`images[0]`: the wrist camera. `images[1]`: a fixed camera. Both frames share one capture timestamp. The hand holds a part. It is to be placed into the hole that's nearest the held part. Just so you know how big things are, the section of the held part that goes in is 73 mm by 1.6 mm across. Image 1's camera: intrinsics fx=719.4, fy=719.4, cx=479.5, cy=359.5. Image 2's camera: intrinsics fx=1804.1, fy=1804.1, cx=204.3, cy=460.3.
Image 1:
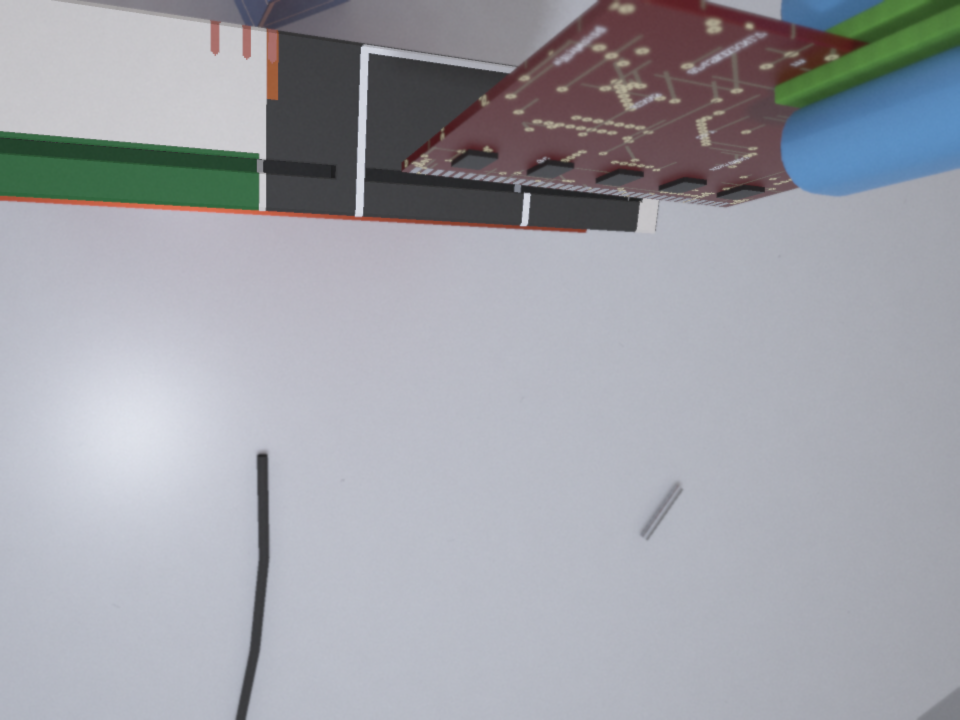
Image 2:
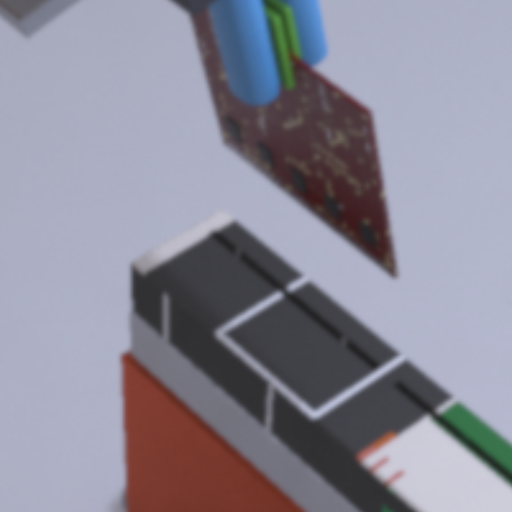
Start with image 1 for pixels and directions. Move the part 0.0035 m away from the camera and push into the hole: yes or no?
No. Tilt the part's back end 13° down in the image and 2° toward the camera, pivoting on its leading end. Then make that move, and guide it straight in.
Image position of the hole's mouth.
(514, 186)
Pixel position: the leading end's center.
(580, 187)
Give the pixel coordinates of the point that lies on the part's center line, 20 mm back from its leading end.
(643, 161)
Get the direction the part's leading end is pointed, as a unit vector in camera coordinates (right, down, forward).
[-0.40, 0.00, 0.91]
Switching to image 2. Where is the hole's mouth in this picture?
(293, 297)
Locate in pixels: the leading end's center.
(308, 208)
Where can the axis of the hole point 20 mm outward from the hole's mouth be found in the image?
(296, 249)
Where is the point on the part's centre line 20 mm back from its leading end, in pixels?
(297, 161)
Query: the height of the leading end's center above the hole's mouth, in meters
0.0387 m
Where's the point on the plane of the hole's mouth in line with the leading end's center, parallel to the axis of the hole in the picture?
(301, 304)
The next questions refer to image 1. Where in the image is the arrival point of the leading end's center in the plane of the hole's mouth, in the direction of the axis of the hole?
(501, 185)
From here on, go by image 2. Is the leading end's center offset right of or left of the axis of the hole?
Right
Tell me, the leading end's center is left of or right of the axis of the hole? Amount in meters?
Right, 0.0025 m
